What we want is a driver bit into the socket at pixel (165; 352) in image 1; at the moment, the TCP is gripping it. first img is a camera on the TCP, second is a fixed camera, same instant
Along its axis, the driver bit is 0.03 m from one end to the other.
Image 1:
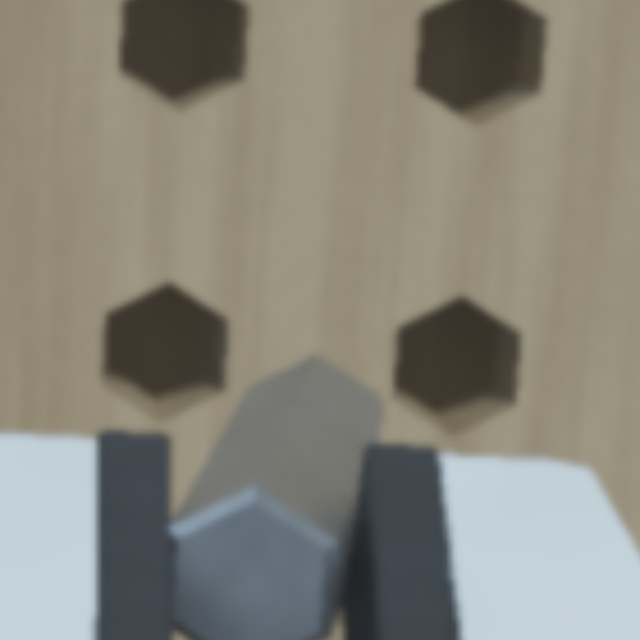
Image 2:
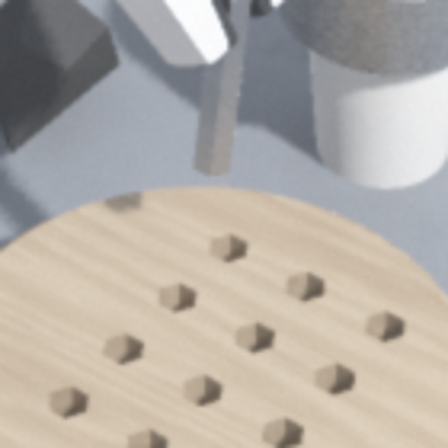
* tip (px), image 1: [313, 428]
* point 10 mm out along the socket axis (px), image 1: [174, 386]
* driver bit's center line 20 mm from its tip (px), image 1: [274, 523]
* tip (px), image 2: [211, 166]
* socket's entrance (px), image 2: [228, 248]
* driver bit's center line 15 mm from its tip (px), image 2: [222, 78]
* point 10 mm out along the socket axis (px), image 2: [229, 198]
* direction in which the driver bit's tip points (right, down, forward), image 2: [-0.08, 0.77, 0.63]
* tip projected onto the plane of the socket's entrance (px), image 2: [210, 267]
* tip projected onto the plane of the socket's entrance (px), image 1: [275, 354]

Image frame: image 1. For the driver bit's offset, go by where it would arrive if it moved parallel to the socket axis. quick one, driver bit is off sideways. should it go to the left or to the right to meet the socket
to the left

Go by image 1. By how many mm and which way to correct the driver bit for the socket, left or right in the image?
4.9 mm left

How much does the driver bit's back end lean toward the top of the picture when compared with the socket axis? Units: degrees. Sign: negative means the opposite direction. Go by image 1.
0

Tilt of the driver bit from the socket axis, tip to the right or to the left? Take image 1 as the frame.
right

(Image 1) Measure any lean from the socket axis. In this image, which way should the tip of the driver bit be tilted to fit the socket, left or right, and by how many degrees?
Left, 8 degrees

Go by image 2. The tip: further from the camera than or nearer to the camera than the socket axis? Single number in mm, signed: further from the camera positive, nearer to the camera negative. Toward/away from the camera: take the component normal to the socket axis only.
-4.2
